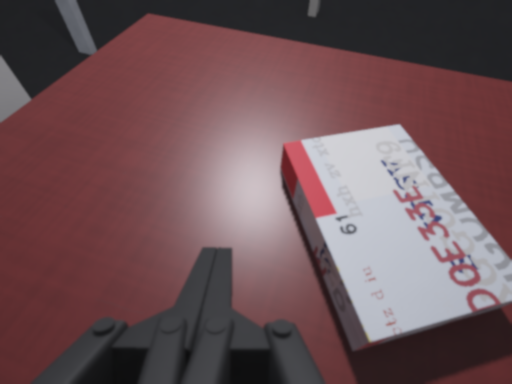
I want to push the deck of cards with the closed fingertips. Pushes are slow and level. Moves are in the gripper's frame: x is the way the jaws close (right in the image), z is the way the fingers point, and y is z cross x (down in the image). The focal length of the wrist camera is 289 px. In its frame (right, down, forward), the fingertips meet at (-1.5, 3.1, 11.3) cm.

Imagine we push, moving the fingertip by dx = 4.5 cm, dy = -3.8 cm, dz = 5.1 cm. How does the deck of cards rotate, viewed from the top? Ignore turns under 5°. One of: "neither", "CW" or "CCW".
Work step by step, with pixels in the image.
The push goes from (217, 272) to (314, 155).
In the image, it goes mostly up.
The center of mass is at (380, 216). Projected to the push's height, it's at (383, 212).
The push's line passes left of the center of mass.
Pushing up, left of the center of mass, turns it clockwise.
Answer: CW
